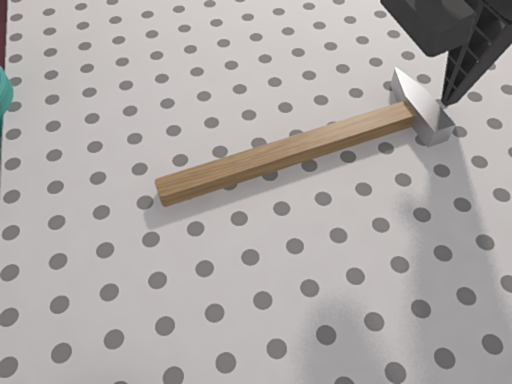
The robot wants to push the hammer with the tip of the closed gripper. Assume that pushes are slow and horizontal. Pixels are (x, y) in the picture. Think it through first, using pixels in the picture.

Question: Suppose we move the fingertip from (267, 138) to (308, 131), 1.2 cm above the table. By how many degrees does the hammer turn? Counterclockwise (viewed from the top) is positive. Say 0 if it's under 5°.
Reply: Center of mass: (400, 116)
Looking along the push, its line passes 0.1 cm right of the center of mass.
That leaves almost no lever to turn it.
Answer: 0
